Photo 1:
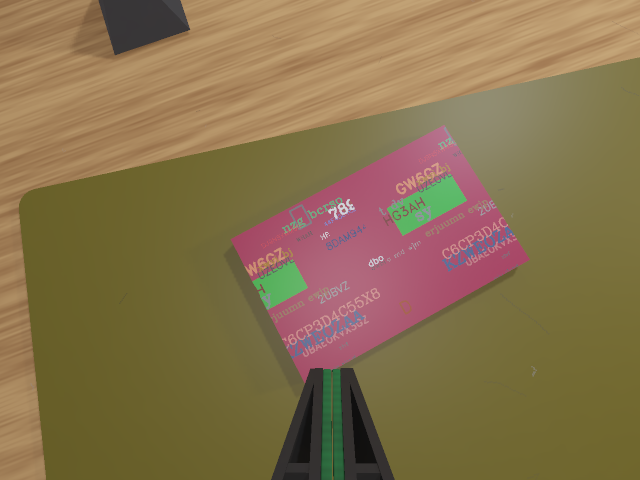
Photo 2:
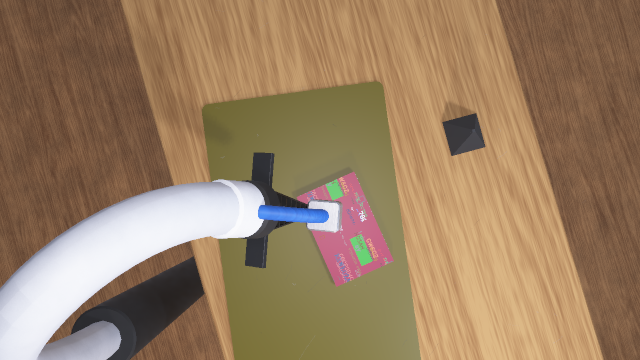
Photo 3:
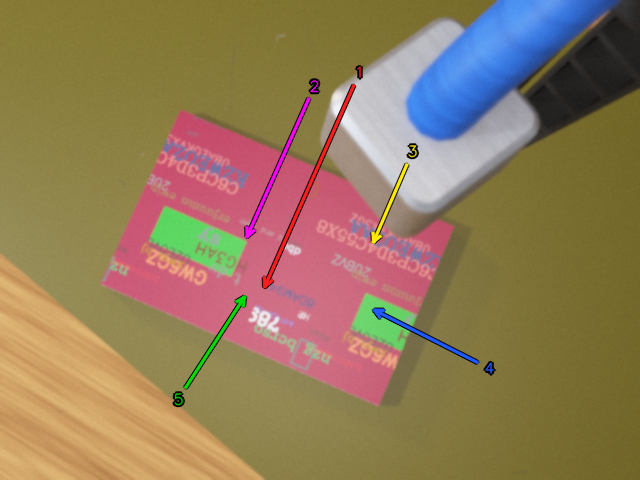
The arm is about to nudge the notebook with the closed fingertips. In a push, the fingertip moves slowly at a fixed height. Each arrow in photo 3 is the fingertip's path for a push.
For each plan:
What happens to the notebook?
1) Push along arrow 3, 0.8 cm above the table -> It slides, and turns clockwise by about 15° (seen from above).
